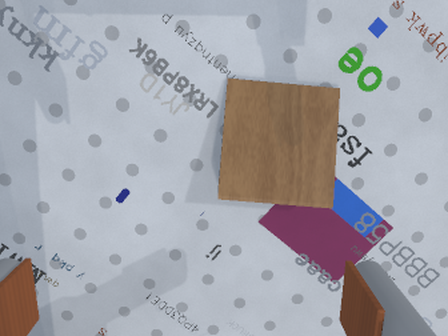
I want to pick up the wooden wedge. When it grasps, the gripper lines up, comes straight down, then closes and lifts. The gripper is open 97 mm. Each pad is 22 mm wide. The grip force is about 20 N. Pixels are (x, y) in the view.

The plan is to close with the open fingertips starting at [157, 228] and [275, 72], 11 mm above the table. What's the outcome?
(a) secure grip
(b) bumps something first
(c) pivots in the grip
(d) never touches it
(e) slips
e
